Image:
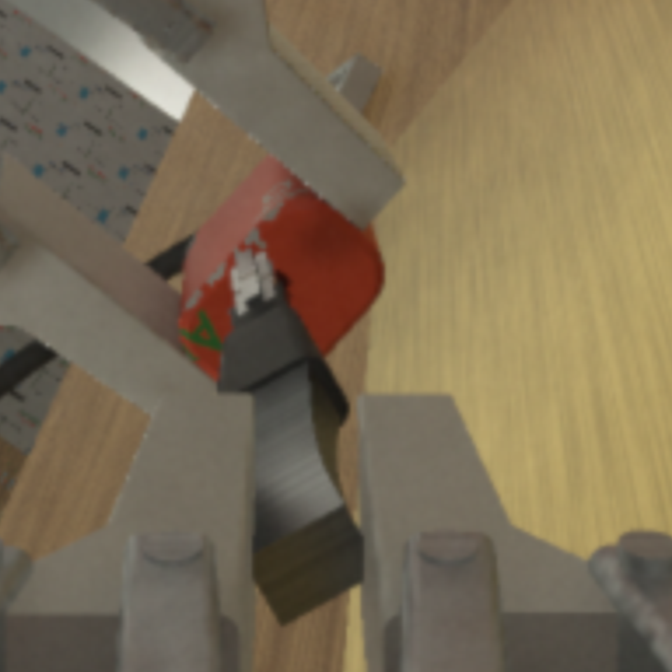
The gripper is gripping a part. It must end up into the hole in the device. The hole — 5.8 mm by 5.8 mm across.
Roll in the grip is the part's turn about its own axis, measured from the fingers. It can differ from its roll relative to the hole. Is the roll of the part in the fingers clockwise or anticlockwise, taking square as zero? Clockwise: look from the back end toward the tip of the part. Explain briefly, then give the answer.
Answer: Across its tip, its midline runs from (234, 276) to (268, 257)
Square in the fingers, that would run from (232, 268) to (270, 266)
So it's rolled about 27° anticlockwise
Answer: Anticlockwise

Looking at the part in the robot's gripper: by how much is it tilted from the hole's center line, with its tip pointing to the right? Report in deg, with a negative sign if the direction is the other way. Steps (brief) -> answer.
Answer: Tip at (251, 267)
50 mm back along its center line: (294, 476)
If it were straight, that would be at (259, 437)
The difference has a component of 32.4 px to the right
At about 9.79 px/mm, that's 32.4 / 9.79 = 3.3 mm
Its back end leans asin(3.3 / 50) = 4° that way, so its tip points to the left
Answer: -4

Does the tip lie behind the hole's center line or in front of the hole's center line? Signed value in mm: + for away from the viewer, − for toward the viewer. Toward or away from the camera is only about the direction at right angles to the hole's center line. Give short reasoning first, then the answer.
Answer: Tip at (251, 267), hole at (272, 290)
Gap along the axis ≈ 6.3 mm
Pushed straight in, it lands at (250, 251)
Its miss has a component of 40.5 px toward the viewer
Scale that way ≈ 7.03 px/mm
Offset = 40.5 / 7.03 = 5.8 mm
Answer: -5.8

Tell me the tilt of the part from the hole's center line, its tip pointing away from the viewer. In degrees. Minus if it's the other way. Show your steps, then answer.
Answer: Tip at (251, 267)
50 mm back along its center line: (294, 476)
If it were straight, that would be at (259, 437)
The difference has a component of 43.2 px away from the viewer
At about 9.57 px/mm, that's 43.2 / 9.57 = 4.5 mm
Its back end leans asin(4.5 / 50) = 5° that way, so its tip points toward the viewer
Answer: -5

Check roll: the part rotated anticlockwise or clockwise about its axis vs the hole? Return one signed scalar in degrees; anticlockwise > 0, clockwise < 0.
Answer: -20

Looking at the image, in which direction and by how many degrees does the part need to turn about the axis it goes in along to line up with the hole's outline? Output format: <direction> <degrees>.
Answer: counterclockwise 20

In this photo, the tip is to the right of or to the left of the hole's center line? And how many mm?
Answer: 2.7 mm left

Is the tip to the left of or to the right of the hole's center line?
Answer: Left

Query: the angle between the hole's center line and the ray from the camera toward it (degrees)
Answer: 20
